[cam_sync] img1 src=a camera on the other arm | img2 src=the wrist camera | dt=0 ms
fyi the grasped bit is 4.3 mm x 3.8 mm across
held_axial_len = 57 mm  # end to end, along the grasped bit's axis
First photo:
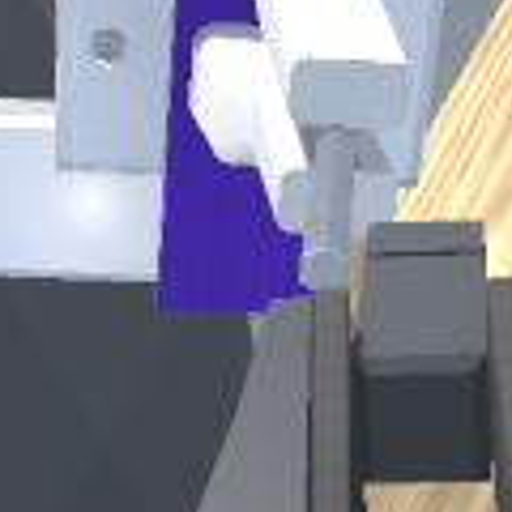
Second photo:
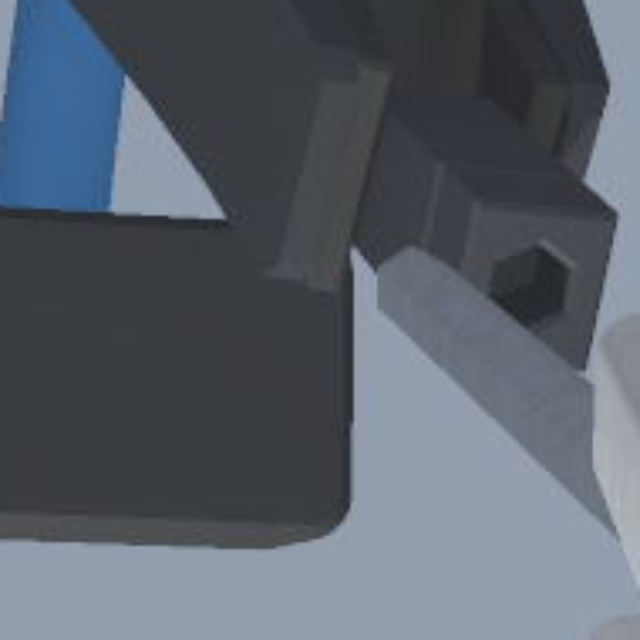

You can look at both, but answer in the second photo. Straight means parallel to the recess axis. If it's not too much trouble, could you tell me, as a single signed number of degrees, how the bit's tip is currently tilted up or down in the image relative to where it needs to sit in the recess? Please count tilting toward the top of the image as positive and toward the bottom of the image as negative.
-7.4°
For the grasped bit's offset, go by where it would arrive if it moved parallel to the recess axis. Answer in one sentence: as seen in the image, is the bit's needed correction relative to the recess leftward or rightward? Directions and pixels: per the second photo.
Its needed correction is rightward.
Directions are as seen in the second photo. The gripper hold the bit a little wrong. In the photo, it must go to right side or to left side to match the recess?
Right side
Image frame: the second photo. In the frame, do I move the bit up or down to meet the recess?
down
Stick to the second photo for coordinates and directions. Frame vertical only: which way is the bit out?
Toward the top
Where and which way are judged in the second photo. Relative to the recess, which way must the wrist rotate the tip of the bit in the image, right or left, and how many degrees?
Left, 1.8 degrees
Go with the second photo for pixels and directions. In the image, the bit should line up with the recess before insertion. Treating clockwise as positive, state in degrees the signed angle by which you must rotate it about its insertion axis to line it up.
+10.0°
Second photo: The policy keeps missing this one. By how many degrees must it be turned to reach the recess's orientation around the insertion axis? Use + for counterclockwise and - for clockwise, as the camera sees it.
-10.0°
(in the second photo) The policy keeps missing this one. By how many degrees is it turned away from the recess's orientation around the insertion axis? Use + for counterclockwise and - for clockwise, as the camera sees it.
10.0°
